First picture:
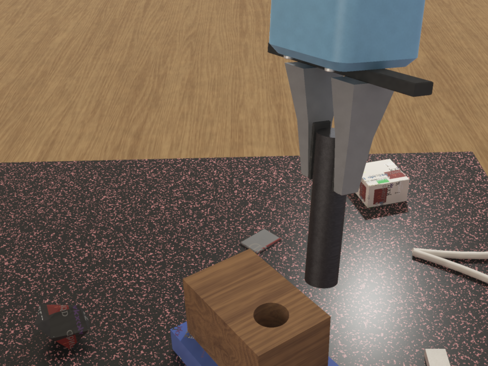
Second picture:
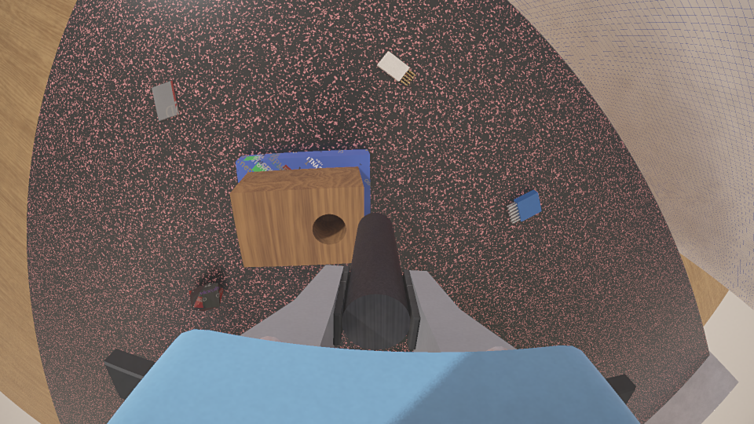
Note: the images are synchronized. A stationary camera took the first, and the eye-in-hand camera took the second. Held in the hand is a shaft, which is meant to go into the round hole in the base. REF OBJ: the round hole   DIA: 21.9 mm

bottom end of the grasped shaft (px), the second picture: (375, 229)
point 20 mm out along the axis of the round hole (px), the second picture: (329, 244)
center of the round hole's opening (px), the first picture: (271, 314)
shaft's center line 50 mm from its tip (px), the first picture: (328, 198)
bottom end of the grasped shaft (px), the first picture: (321, 280)
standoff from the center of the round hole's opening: 36.1 mm
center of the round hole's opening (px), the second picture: (329, 229)
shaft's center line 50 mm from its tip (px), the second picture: (375, 269)
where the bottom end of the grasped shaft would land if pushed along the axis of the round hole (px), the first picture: (318, 327)
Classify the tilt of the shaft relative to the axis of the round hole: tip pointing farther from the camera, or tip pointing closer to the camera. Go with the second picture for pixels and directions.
farther
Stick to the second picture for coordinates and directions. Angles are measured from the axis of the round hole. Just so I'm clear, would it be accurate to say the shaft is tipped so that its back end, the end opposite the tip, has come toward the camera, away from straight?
Yes
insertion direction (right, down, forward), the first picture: [0.03, 0.85, 0.52]
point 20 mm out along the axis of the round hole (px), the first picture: (271, 289)
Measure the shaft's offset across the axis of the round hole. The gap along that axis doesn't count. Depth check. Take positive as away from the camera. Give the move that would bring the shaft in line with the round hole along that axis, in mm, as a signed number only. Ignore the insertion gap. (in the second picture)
+14.6
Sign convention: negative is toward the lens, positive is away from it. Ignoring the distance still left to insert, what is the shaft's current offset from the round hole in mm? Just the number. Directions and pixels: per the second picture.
-14.6
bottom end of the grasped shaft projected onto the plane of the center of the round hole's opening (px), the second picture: (368, 204)
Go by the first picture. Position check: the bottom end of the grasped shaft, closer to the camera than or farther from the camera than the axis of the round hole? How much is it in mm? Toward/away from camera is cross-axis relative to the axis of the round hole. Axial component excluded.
closer, 9.0 mm
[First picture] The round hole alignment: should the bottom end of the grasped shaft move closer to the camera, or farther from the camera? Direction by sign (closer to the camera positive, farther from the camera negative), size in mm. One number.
-9.0
